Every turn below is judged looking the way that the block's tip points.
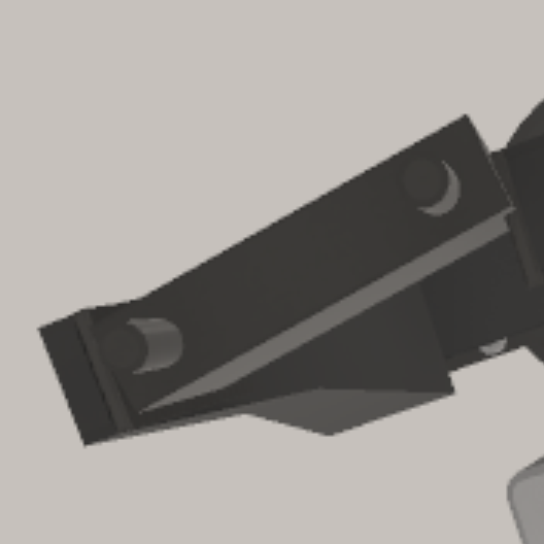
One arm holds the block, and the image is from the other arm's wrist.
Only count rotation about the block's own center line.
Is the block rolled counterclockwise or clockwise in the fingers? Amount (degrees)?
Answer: clockwise, 8.8°
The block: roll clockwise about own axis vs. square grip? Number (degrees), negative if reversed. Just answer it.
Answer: 8.8
